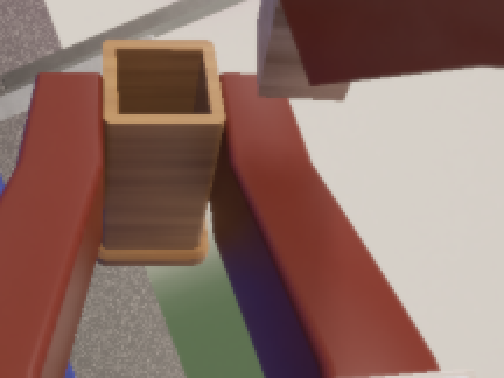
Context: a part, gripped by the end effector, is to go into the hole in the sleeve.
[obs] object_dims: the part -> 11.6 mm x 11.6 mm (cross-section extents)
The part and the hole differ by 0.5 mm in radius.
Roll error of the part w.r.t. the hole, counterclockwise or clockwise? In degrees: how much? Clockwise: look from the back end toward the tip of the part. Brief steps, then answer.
Across its tip, its midline runs from (262, 62) to (335, 66)
Matched to the hole, that would run from (262, 65) to (334, 62)
So it's rolled about 6° clockwise
Final answer: clockwise, 6°
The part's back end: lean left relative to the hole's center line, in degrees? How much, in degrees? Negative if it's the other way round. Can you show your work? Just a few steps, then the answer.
Tip at (298, 64)
10 mm back along its center line: (310, 22)
If it were straight, that would be at (312, 8)
The difference has a component of 1.5 px left
At about 7.86 px/mm, that's 1.5 / 7.86 = 0.2 mm
Its back end leans asin(0.2 / 10) = 1° that way, so its tip points right
Final answer: 1
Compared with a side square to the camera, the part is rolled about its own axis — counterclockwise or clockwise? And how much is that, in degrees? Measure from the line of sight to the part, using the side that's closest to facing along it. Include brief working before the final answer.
Across its tip, its midline runs from (262, 62) to (335, 66)
Square to the camera, that would run from (263, 54) to (334, 74)
So it's rolled about 15° counterclockwise
Final answer: counterclockwise, 15°
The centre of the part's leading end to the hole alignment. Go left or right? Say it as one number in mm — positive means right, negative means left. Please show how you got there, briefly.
Tip at (298, 64), hole at (161, 79)
Gap along the axis ≈ 5.6 mm
Pushed straight in, it lands at (291, 92)
Its miss has a component of 130.1 px right
Scale that way ≈ 7.15 px/mm
Offset = 130.1 / 7.15 = 18.2 mm
Final answer: -18.2
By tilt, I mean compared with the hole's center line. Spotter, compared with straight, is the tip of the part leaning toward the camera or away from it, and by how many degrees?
Away from the camera, 15°
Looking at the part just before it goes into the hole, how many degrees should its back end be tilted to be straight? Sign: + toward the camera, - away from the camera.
-15°
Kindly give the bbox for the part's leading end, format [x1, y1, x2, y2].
[261, 31, 336, 98]
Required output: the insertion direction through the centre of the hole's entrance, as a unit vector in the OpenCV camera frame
[0.00, 0.65, 0.76]
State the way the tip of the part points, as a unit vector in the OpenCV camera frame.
[0.08, 0.45, 0.89]
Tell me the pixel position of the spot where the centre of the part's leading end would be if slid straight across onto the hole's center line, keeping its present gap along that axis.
(164, 50)
